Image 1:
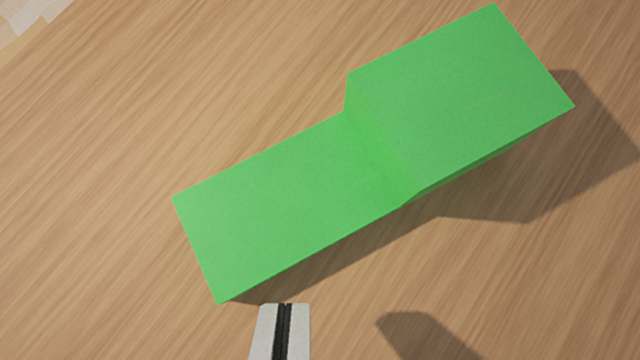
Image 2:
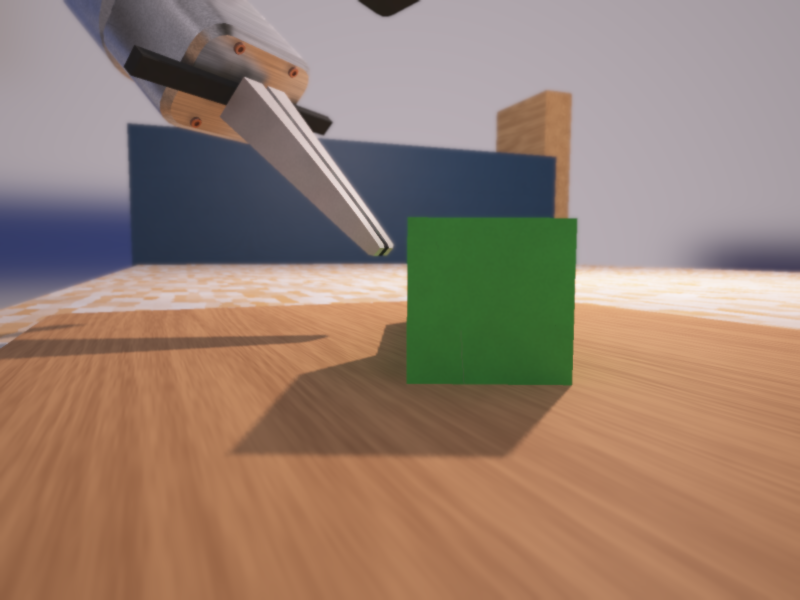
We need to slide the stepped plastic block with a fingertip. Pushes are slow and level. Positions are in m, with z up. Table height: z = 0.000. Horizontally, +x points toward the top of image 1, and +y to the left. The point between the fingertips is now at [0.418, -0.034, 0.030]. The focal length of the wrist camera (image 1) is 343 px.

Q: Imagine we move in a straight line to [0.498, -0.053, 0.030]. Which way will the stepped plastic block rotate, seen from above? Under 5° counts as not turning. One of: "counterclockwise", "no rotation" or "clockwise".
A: clockwise
